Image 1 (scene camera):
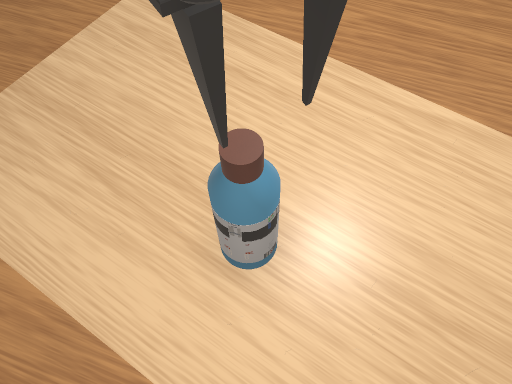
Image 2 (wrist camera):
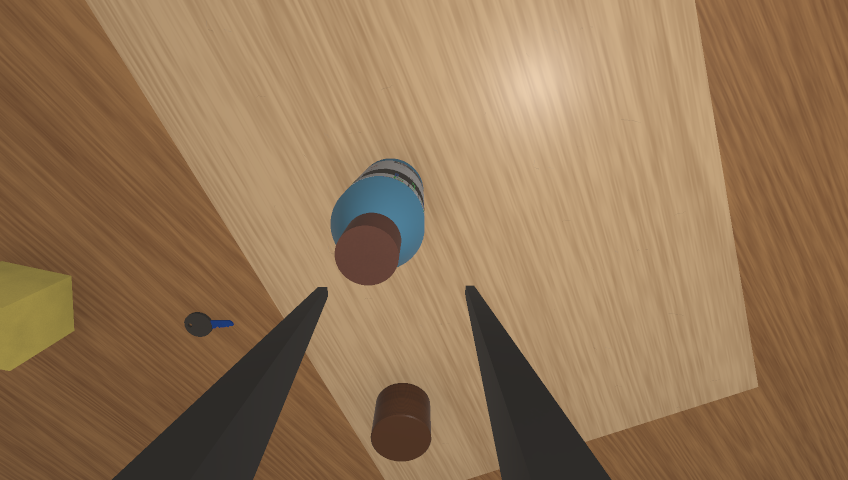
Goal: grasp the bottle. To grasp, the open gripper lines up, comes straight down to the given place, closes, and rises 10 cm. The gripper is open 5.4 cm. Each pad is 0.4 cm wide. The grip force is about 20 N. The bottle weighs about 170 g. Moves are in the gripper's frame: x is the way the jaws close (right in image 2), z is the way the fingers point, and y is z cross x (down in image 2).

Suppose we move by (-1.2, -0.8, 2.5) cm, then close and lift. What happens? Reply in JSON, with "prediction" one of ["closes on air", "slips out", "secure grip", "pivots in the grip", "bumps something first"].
{"prediction": "secure grip"}
